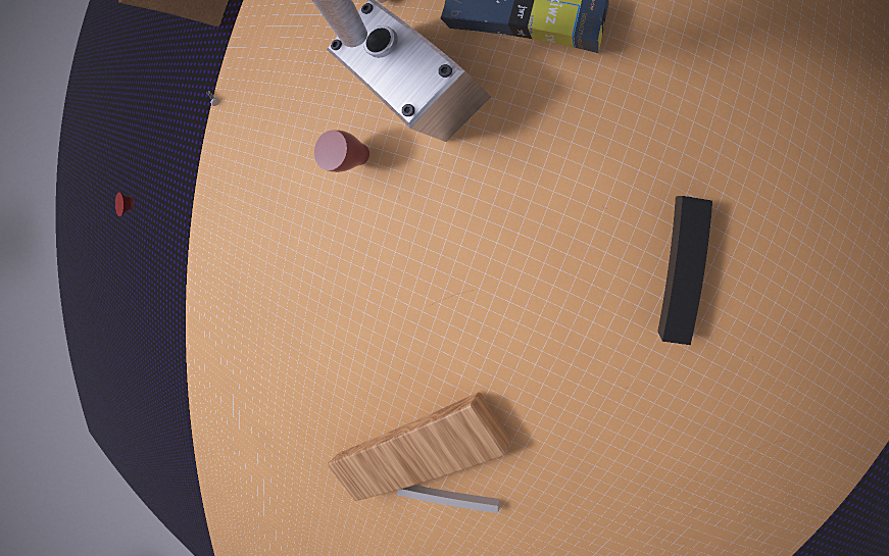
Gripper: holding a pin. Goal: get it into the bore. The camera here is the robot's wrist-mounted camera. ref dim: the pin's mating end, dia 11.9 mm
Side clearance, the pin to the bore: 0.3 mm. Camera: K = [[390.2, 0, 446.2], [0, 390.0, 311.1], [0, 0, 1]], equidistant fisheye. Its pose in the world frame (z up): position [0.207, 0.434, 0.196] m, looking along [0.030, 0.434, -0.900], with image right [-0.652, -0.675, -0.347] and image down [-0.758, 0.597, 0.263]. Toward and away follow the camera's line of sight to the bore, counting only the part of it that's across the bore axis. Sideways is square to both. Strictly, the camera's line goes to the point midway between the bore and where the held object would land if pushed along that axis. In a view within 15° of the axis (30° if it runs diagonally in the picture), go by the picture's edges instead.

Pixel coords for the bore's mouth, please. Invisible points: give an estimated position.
[378, 40]
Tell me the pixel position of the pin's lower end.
[354, 36]
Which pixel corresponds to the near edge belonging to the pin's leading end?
[362, 41]
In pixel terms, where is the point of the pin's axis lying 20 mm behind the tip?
[343, 17]
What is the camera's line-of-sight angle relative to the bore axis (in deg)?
38 degrees
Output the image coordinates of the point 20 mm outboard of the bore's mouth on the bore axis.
[353, 24]
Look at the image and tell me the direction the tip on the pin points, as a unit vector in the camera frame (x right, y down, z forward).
[0.00, -0.28, 0.96]
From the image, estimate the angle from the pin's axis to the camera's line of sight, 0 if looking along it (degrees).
28 degrees
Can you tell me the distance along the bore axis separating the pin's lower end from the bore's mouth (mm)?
8.6 mm
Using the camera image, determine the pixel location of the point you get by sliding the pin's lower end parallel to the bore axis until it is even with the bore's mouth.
[365, 42]
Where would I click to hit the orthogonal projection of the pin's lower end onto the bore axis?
[367, 33]
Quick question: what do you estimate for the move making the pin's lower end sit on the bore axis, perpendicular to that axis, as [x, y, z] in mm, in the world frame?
[-4.9, -4.6, 0.0]
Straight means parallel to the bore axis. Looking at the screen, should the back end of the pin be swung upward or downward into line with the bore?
downward
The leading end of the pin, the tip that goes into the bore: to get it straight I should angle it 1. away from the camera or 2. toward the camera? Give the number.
2
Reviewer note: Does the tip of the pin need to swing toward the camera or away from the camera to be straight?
The tip needs to swing 16° toward the camera.
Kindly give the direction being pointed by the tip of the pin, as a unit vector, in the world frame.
[0.24, 0.25, -0.94]
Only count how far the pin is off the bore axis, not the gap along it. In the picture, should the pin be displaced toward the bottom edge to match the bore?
No
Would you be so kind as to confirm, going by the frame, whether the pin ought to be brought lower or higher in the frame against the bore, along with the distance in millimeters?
Higher, 4.1 mm
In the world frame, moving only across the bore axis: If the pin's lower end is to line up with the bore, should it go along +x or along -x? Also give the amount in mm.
-x, 4.9 mm
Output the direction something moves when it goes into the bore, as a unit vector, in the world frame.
[0.00, 0.00, -1.00]
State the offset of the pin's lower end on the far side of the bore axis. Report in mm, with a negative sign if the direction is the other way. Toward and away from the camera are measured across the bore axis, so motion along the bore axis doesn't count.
5.4
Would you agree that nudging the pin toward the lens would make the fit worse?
No
